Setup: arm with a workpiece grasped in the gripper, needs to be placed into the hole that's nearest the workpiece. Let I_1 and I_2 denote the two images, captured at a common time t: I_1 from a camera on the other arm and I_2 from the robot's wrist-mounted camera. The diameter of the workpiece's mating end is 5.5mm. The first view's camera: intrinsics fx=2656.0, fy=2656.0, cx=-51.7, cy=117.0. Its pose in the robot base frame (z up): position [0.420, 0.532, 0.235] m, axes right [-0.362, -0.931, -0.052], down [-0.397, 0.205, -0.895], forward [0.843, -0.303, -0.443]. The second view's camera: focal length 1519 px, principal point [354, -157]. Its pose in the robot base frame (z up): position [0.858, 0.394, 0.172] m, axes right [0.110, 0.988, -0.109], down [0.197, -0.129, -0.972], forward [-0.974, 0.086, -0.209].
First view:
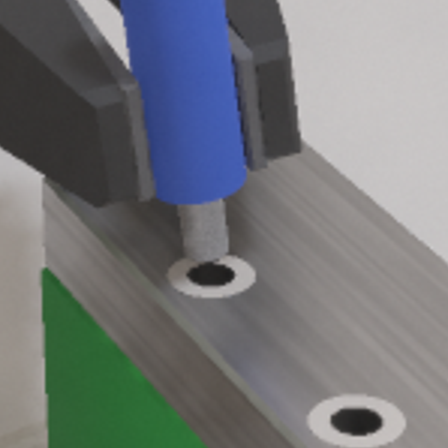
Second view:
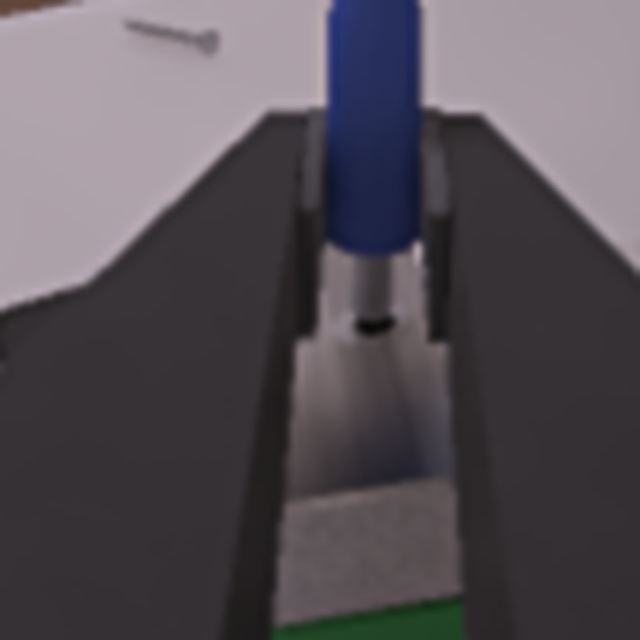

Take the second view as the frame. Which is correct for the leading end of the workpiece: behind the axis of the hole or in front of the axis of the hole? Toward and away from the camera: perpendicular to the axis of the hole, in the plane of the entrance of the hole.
in front
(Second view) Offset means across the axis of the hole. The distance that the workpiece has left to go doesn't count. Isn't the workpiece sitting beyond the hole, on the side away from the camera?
No
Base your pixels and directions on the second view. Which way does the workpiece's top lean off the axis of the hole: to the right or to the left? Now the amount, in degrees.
right, 7°
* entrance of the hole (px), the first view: [211, 275]
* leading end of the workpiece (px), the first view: [207, 255]
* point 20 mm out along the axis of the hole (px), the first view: [209, 131]
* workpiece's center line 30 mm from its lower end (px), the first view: [177, 41]
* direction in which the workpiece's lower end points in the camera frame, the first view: [0.16, 0.87, 0.46]
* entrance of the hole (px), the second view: [374, 324]
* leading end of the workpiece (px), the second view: [372, 314]
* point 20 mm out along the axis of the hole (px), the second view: [357, 182]
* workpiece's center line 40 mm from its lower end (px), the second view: [375, 18]
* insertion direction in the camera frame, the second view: [0.11, 0.97, 0.21]
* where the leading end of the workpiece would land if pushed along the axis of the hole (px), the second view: [373, 329]
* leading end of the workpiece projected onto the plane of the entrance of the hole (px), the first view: [208, 270]
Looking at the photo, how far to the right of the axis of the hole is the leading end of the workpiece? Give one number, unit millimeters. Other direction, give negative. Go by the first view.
-0.4
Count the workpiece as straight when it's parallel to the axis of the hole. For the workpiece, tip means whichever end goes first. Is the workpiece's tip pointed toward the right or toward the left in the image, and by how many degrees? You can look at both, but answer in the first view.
Toward the right, 6°
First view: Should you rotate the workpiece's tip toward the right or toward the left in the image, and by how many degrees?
Toward the left, 6°
